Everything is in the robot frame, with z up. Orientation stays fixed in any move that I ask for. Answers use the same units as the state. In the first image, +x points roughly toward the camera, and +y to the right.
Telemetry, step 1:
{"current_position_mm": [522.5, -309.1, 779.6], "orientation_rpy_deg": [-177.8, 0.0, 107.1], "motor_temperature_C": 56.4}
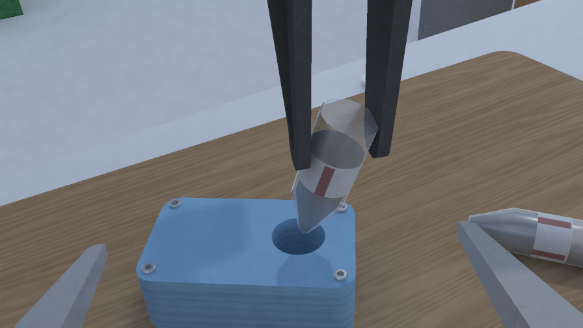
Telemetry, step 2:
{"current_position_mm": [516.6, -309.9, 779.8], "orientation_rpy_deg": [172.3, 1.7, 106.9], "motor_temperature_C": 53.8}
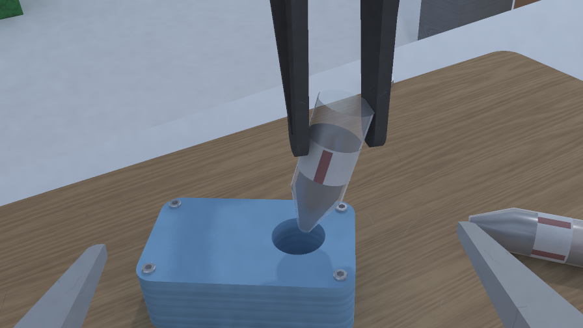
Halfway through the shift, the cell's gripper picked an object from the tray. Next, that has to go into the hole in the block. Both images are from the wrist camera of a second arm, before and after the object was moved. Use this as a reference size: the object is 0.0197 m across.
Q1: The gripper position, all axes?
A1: [516.6, -309.9, 779.8]
